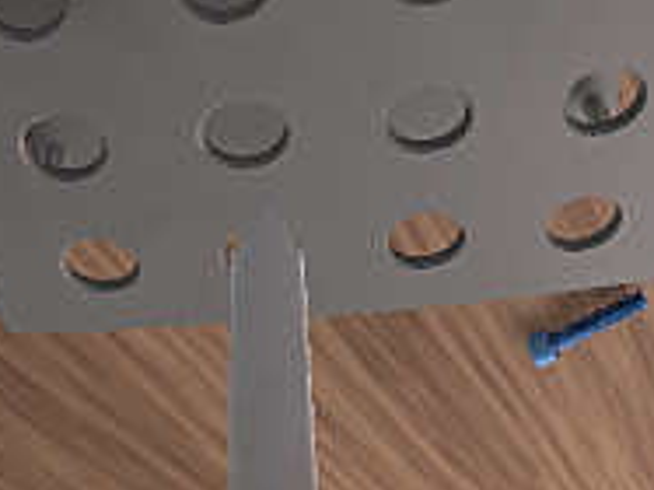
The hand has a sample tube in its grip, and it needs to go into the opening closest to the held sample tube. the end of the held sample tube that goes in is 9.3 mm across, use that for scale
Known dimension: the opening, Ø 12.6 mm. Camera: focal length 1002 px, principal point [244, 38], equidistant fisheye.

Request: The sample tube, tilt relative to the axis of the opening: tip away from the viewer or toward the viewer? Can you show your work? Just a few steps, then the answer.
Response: If it were straight, the sample tube would be seen about 47° from end-on
It's seen about 44° from end-on
Its rear end leans 47 - 44 = 3° toward the viewer, so its tip points away from the viewer
Answer: away
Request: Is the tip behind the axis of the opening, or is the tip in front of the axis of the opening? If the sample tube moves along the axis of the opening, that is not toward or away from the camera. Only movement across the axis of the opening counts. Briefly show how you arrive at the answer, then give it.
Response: Tip at [265, 214], opening at [243, 135]
Gap along the axis ≈ 17.6 mm
Pushed straight in, it lands at [263, 127]
Its miss has a component of 7.4 px toward the viewer
Scale that way ≈ 5.01 px/mm
Offset = 7.4 / 5.01 = 1.5 mm
Answer: in front
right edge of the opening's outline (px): [285, 134]
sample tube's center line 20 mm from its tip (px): [268, 328]
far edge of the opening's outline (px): [243, 165]
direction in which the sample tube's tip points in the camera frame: [0.00, -0.55, 0.83]
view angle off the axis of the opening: 42°
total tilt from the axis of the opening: 3°
